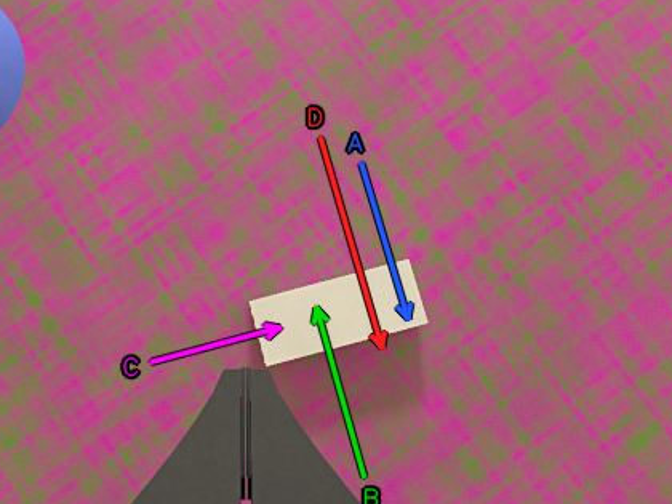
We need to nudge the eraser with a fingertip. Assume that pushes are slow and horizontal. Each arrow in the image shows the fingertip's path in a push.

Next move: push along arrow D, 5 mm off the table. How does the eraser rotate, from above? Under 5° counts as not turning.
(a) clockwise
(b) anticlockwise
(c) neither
a
